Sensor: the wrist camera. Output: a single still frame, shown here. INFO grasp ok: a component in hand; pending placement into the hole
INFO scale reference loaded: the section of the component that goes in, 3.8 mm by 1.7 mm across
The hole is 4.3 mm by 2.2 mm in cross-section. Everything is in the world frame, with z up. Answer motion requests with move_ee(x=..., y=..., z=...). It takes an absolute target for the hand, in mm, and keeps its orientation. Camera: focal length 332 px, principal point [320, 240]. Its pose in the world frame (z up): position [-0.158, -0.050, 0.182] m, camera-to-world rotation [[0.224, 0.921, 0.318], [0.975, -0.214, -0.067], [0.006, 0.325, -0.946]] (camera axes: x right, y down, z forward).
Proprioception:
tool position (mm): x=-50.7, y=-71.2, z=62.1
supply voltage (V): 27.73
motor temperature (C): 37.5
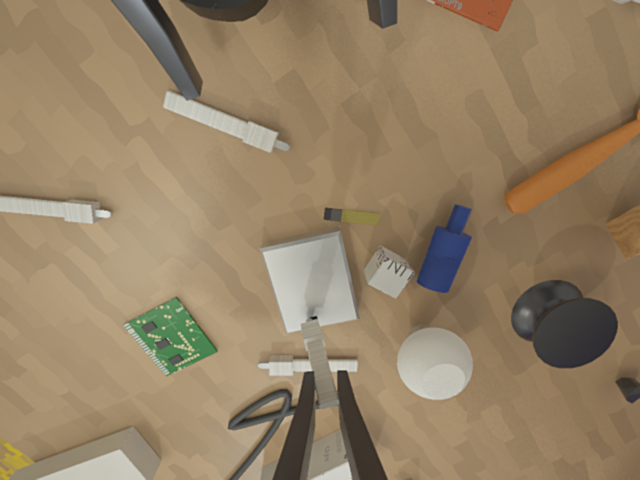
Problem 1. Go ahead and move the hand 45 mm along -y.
move_ee(x=-50.7, y=-116.2, z=62.1)
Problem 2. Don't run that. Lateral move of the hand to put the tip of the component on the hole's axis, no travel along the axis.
move_ee(x=-50.6, y=-68.1, z=62.1)
